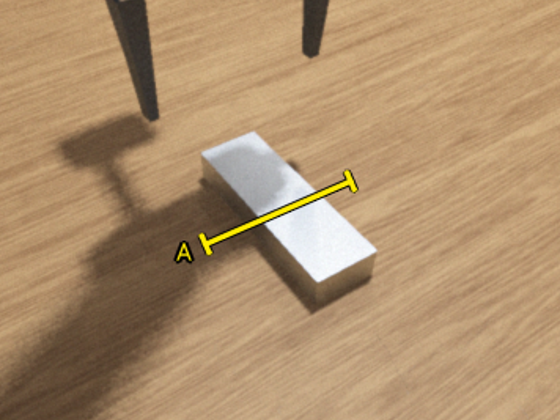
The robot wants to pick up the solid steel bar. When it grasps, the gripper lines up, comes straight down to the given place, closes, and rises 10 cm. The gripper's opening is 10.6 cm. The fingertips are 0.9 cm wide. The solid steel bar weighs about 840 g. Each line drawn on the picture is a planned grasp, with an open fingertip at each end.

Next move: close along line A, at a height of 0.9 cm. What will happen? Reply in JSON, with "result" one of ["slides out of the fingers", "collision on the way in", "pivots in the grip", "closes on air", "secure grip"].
{"result": "secure grip"}
